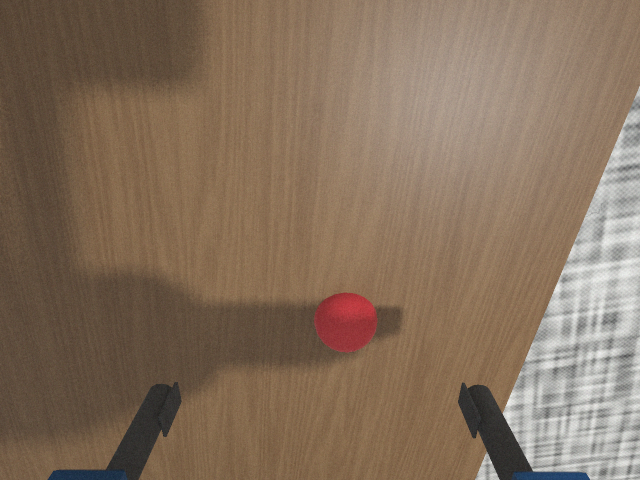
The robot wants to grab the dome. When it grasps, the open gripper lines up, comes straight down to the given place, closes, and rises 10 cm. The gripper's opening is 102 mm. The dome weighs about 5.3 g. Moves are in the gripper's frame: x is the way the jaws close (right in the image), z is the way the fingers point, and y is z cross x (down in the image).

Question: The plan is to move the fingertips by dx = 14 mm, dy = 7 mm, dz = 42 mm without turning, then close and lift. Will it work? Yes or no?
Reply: No
